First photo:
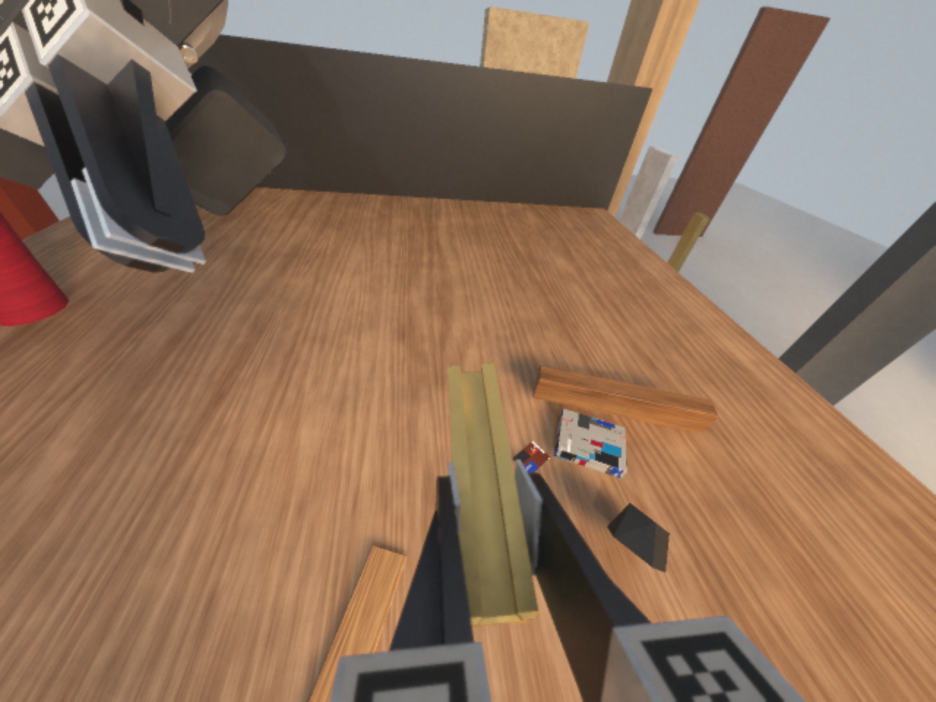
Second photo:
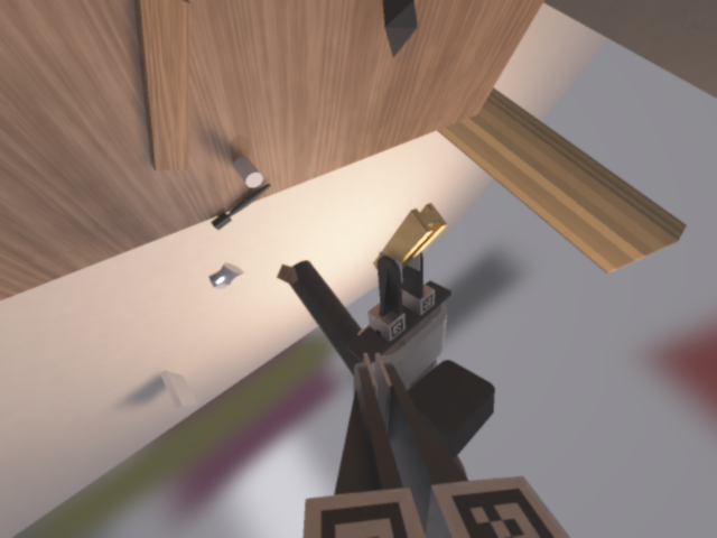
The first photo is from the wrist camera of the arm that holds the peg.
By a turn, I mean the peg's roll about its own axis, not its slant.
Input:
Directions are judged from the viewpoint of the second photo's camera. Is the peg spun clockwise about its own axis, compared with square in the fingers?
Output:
yes
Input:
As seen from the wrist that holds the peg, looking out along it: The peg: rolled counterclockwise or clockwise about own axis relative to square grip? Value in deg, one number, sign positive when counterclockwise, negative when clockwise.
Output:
+7
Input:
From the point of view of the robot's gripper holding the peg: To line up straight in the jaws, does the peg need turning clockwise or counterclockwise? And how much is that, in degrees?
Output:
clockwise, 7 degrees
